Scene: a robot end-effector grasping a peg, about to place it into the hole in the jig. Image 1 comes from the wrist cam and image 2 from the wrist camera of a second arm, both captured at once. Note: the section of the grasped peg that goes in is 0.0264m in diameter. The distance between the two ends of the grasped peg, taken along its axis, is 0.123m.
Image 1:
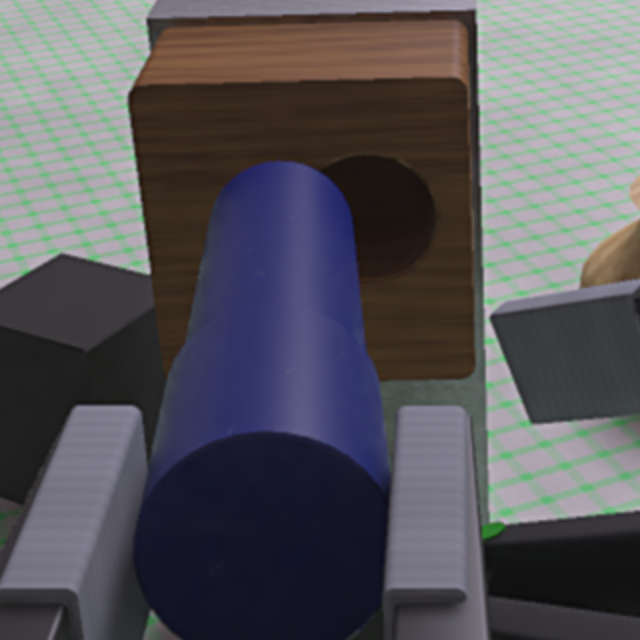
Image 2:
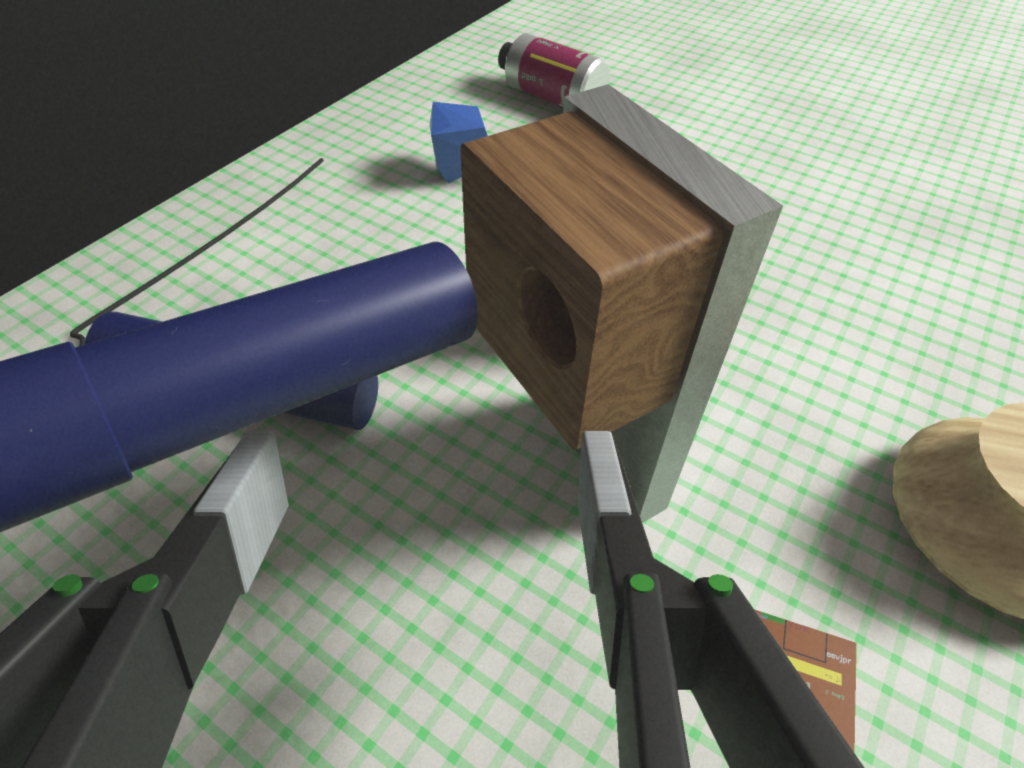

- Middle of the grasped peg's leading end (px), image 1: (281, 230)
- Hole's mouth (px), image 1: (368, 219)
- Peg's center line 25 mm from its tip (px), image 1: (279, 273)
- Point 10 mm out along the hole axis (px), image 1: (365, 241)
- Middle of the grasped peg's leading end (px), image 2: (447, 292)
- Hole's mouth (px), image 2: (544, 319)
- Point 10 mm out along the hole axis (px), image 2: (512, 332)
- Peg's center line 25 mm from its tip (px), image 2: (360, 322)
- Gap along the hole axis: 20.8 mm
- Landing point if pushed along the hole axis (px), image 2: (516, 265)
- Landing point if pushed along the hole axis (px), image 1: (292, 185)
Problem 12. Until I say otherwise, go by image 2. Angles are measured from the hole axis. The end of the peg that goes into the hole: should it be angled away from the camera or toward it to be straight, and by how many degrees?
Toward the camera, 10°
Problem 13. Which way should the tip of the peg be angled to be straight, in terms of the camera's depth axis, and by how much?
Toward the camera, 10°
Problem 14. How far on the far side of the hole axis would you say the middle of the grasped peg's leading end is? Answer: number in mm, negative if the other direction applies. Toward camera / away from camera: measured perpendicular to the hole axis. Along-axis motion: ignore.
4.2
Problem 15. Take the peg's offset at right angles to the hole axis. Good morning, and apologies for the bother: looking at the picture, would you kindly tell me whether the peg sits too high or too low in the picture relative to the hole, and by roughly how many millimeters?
Too high, by 15.9 mm
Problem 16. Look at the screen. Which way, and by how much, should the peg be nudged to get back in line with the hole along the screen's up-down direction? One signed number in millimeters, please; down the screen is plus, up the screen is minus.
+15.9 mm
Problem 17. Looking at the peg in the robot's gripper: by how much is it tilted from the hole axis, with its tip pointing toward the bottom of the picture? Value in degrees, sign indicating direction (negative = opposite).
1
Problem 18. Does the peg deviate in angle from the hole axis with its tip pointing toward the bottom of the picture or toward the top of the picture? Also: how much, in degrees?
1° down
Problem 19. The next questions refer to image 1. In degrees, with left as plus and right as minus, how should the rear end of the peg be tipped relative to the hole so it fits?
+4°
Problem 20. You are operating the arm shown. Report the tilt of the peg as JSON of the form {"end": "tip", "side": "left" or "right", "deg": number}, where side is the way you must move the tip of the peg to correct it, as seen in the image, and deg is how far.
{"end": "tip", "side": "right", "deg": 4}
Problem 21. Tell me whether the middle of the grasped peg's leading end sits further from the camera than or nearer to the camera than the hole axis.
Nearer
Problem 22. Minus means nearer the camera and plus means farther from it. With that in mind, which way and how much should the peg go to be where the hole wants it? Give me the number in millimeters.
+4.1 mm
